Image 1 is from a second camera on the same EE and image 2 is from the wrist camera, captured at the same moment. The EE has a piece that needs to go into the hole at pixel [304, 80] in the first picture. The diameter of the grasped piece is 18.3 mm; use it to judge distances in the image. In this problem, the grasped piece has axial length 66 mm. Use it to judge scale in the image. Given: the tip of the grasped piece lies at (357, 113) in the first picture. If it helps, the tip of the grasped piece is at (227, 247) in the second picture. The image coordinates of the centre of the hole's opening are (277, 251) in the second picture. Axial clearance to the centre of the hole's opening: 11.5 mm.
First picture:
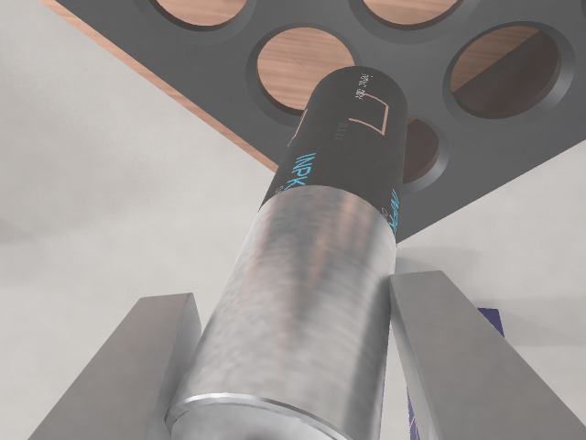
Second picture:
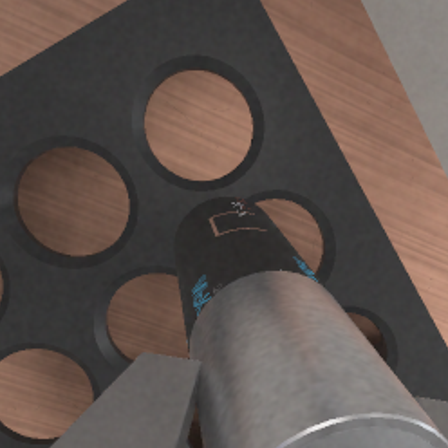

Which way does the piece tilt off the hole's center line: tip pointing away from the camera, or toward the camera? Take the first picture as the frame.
Away
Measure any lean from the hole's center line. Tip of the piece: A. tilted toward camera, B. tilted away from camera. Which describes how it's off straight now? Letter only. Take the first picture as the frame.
B
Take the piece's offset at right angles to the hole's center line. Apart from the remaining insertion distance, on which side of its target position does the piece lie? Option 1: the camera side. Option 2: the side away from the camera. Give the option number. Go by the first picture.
1
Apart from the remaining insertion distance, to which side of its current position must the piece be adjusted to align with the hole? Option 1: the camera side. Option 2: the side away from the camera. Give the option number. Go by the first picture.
2
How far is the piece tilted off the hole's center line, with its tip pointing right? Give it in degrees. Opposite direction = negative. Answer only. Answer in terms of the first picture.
7.6
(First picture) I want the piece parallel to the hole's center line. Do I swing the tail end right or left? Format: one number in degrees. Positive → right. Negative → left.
7.6
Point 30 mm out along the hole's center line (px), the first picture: (290, 180)
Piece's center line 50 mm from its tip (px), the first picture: (301, 323)
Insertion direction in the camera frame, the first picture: [0.09, -0.71, 0.70]
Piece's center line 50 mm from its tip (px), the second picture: (297, 407)
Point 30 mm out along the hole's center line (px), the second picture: (303, 280)
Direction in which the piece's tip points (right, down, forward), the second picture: [-0.26, -0.38, 0.89]
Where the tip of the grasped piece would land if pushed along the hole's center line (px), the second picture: (224, 239)
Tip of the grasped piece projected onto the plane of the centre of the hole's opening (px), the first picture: (357, 80)
